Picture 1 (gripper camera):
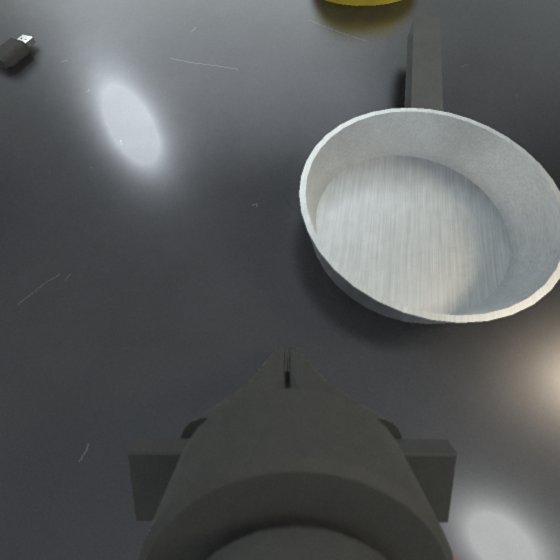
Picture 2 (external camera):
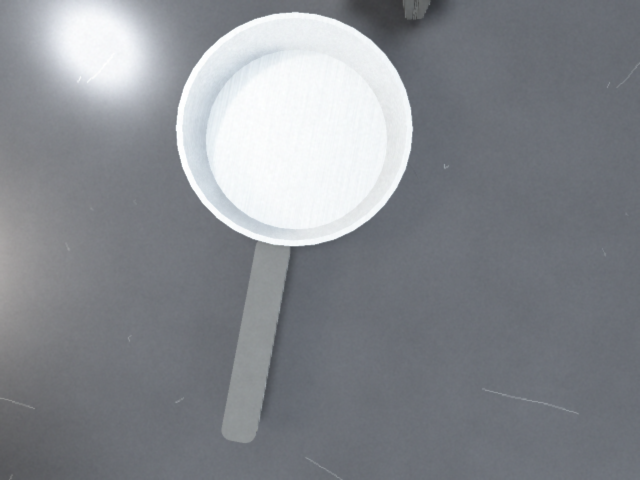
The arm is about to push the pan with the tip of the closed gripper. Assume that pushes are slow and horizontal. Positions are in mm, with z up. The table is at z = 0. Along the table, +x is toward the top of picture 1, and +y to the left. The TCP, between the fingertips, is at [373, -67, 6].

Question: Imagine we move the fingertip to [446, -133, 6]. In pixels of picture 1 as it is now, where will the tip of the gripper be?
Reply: [386, 238]

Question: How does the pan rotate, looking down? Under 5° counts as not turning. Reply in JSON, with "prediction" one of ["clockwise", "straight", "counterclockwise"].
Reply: {"prediction": "straight"}
